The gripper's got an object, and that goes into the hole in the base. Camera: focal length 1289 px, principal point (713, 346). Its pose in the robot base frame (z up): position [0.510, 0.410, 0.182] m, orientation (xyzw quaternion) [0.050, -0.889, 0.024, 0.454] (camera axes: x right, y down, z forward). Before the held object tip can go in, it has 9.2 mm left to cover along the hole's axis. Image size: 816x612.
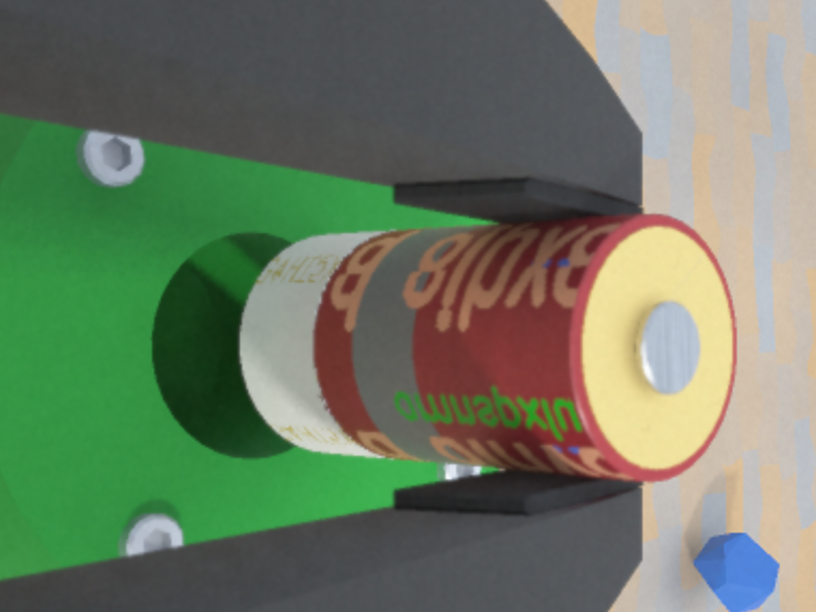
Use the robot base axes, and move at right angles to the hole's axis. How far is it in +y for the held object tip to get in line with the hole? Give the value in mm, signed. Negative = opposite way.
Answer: 0.7

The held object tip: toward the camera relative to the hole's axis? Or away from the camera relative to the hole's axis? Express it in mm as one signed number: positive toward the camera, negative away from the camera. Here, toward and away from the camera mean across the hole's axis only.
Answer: -4.0

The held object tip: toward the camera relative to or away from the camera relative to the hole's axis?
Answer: Away

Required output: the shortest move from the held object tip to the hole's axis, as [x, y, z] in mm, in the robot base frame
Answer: [4.0, 0.7, 0.0]

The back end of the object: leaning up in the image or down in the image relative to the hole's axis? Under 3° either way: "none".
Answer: none

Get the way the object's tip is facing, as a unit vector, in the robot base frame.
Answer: [0.00, -0.01, -1.00]

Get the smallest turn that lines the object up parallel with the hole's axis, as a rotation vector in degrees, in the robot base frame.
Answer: [0, 0, 0]

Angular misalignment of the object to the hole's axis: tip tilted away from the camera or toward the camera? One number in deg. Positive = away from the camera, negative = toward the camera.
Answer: 0
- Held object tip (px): (333, 343)
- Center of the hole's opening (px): (257, 345)
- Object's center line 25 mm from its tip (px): (481, 345)
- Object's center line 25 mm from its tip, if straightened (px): (481, 344)
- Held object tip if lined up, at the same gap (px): (305, 345)
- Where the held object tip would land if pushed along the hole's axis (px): (286, 343)
